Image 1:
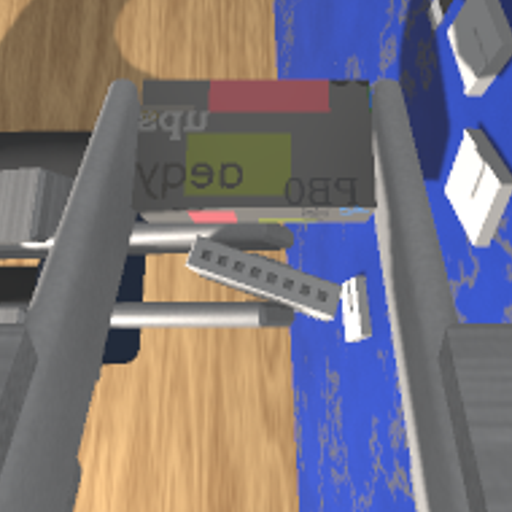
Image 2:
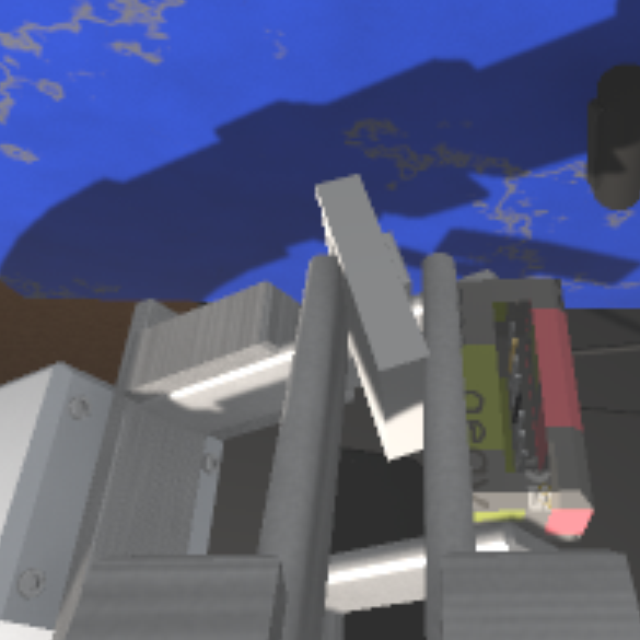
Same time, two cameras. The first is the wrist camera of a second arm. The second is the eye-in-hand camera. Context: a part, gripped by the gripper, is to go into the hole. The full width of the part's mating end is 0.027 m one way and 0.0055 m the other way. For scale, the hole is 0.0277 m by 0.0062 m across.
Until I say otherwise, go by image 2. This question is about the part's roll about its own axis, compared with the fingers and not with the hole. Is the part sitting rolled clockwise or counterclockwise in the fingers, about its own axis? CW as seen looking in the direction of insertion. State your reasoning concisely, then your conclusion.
Across its leading end, its midline runs from (360, 378) to (395, 367)
Square in the fingers, that would run from (359, 373) to (396, 372)
So it's rolled about 19° counterclockwise
Answer: Counterclockwise
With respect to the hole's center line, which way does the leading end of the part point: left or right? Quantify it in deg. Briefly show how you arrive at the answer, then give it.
Leading end at (378, 372)
20 mm back along its center line: (371, 301)
If it were straight, that would be at (368, 301)
The difference has a component of 3.0 px right
At about 7.66 px/mm, that's 3.0 / 7.66 = 0.4 mm
Its back end leans asin(0.4 / 20) = 1° that way, so its leading end points left
Answer: Left, 1 degree
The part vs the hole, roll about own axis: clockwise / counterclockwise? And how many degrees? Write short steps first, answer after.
Across its leading end, its midline runs from (360, 378) to (395, 367)
Matched to the hole, that would run from (359, 373) to (396, 372)
So it's rolled about 19° counterclockwise
Answer: Counterclockwise, 19 degrees
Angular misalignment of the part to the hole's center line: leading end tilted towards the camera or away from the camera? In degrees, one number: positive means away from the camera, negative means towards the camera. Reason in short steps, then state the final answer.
If it were straight, the part would be seen about 27° from end-on
It's seen about 27° from end-on
Its back end leans 27 - 27 = 0°
Answer: 0
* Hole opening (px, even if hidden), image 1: (256, 155)
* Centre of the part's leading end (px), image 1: (263, 275)
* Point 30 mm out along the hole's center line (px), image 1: (261, 189)
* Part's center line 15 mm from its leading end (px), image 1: (265, 281)
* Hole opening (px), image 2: (519, 380)
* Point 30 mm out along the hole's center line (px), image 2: (539, 265)
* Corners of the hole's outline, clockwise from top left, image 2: (492, 301), (531, 300), (550, 471), (505, 472)
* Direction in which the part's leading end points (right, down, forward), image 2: [0.00, 0.62, 0.79]
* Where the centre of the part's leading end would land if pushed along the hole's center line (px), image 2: (378, 373)
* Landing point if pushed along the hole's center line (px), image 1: (263, 275)
